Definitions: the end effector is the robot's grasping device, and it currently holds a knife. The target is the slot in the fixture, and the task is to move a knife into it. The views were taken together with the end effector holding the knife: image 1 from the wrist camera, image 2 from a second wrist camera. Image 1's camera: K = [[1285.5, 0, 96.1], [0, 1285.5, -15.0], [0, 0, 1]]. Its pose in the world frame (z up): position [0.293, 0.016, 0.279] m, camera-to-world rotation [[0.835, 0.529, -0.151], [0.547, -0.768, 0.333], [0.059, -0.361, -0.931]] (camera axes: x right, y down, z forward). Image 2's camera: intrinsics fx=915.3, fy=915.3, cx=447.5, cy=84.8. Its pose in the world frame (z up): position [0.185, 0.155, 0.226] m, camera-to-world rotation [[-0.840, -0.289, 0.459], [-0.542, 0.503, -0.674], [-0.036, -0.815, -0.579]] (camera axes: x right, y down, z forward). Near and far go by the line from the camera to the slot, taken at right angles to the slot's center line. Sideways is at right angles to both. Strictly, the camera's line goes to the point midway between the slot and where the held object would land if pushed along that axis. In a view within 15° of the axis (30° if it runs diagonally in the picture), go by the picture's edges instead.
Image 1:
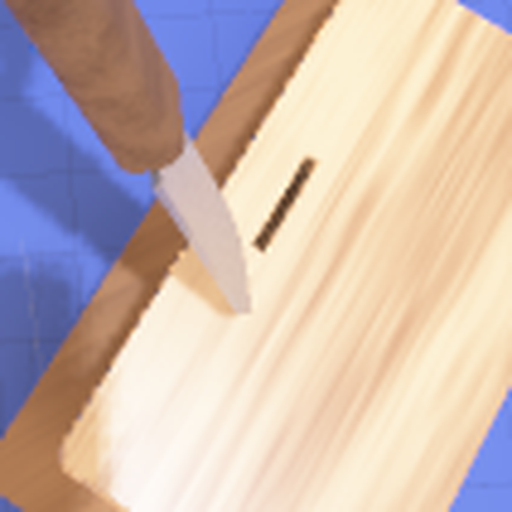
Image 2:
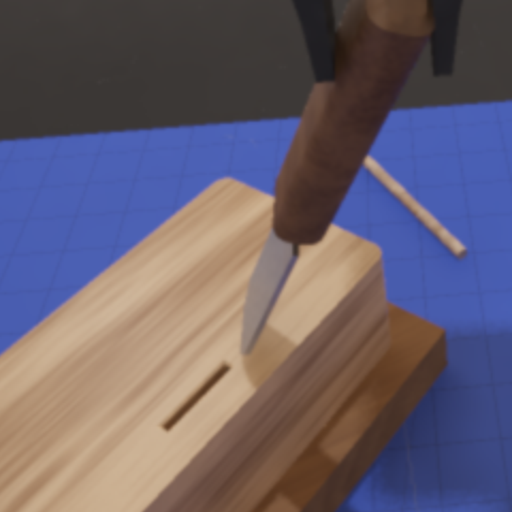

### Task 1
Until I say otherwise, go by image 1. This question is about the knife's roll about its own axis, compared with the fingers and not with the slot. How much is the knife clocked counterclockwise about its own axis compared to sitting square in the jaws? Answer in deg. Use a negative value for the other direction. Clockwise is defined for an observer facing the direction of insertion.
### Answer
-1
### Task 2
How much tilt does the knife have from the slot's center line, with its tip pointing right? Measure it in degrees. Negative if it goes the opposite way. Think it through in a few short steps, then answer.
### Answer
Tip at (246, 280)
50 mm back along its center line: (162, 146)
If it were straight, that would be at (307, 226)
The difference has a component of 135.3 px left
At about 7.11 px/mm, that's 135.3 / 7.11 = 19.0 mm
Its upper end leans asin(19.0 / 50) = 22° that way, so its tip points right
Answer: 22
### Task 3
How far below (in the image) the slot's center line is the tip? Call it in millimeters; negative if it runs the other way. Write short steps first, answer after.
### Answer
Tip at (246, 280), slot at (286, 202)
Gap along the axis ≈ 4.3 mm
Pushed straight in, it lands at (241, 283)
Its miss has a component of 82.1 px toward the bottom of the picture
Scale that way ≈ 5.66 px/mm
Offset = 82.1 / 5.66 = 14.5 mm
Answer: 14.5
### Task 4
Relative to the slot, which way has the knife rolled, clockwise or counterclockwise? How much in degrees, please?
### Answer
counterclockwise, 39°
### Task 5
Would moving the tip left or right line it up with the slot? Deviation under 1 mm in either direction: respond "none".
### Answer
right
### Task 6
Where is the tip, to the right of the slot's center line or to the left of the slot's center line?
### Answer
left
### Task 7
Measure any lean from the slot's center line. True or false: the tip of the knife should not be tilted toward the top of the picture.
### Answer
False
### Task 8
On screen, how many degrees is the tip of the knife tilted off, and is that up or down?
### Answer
14°, down
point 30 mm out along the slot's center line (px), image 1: (323, 163)
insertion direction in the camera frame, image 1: [-0.06, 0.36, 0.93]
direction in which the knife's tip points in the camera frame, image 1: [0.33, 0.56, 0.76]
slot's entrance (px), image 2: (196, 395)
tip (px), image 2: (243, 330)
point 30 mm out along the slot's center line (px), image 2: (168, 305)
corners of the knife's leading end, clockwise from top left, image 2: (243, 306), (246, 306), (242, 354), (239, 354)
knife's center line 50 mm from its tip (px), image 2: (291, 226)
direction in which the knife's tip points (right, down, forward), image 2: [-0.35, 0.60, 0.72]
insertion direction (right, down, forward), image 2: [0.04, 0.81, 0.58]
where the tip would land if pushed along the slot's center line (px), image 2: (246, 341)
